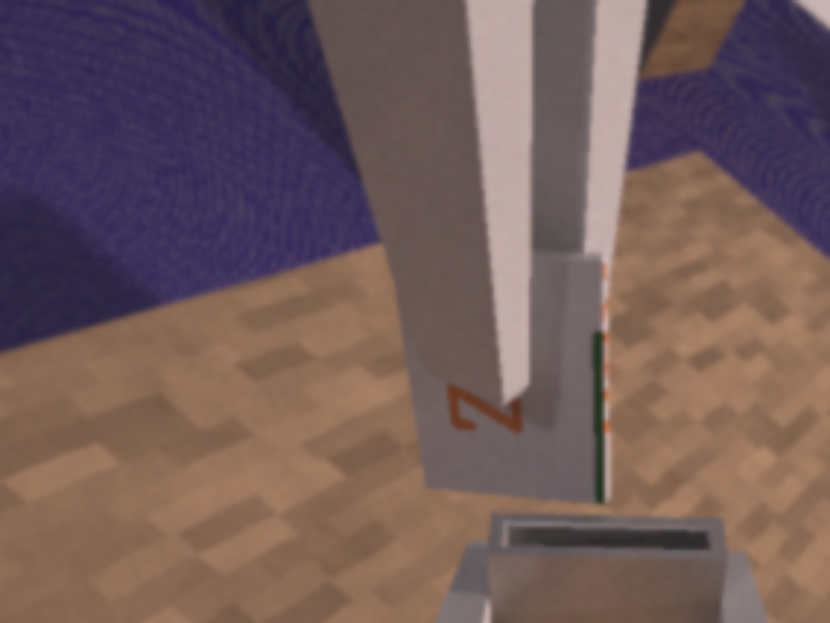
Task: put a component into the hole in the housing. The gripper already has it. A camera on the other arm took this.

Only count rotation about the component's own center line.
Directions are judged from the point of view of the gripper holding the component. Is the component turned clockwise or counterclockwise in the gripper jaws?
Counterclockwise

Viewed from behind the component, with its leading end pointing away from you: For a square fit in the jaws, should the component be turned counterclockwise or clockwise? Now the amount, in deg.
Clockwise, 29°

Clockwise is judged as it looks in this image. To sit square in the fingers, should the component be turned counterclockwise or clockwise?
Clockwise
